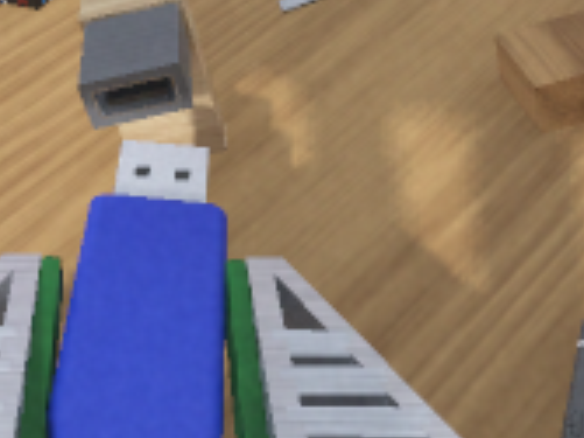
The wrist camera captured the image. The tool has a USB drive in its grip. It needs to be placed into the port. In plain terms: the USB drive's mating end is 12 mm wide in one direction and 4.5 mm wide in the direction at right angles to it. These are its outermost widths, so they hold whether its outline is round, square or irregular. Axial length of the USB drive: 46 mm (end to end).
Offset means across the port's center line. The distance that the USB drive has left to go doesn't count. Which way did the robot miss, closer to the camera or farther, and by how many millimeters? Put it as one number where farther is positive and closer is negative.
-2.5 mm
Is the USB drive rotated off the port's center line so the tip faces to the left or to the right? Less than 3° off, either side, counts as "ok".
Right
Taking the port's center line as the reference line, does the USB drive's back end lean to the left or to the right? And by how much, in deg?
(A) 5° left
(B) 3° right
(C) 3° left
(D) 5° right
A
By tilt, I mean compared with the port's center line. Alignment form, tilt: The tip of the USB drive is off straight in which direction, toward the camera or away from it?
The tip is off straight by 2° toward the camera.
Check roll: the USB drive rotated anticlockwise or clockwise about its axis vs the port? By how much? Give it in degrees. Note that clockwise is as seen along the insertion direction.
17° clockwise
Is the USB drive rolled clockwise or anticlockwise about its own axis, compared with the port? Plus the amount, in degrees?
17° clockwise
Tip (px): (165, 154)
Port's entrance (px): (135, 96)
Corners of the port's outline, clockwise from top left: (93, 93), (169, 76), (177, 100), (102, 116)
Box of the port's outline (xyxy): [93, 76, 177, 116]
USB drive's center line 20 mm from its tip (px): (151, 277)
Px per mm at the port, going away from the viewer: 5.1
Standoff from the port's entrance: 15.5 mm
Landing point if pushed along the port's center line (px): (163, 84)
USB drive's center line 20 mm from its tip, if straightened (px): (167, 274)
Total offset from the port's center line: 5.0 mm
